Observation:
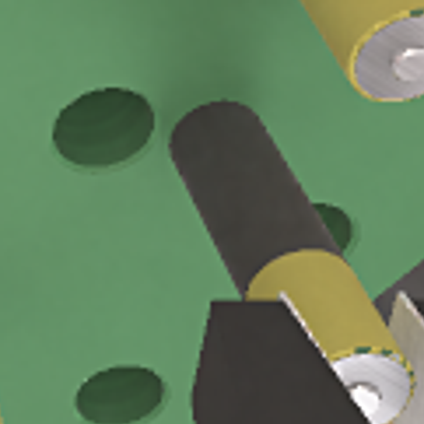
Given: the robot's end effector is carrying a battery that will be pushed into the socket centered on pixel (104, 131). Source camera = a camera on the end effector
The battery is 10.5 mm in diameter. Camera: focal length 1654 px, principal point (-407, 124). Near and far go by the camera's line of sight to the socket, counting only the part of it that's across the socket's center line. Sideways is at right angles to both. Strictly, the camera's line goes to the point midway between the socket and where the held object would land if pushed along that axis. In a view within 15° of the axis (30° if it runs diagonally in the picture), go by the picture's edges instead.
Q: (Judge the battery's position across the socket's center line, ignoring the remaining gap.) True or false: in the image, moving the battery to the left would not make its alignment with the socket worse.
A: True
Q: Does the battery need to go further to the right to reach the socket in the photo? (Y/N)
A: N
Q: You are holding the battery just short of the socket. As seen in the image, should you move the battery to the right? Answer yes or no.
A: No
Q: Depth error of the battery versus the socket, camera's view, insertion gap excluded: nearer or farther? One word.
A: farther
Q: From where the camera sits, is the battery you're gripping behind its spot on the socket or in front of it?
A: Behind
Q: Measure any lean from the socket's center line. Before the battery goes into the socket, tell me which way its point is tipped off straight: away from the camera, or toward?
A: Away
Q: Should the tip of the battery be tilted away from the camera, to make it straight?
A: No
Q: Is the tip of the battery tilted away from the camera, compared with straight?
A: Yes
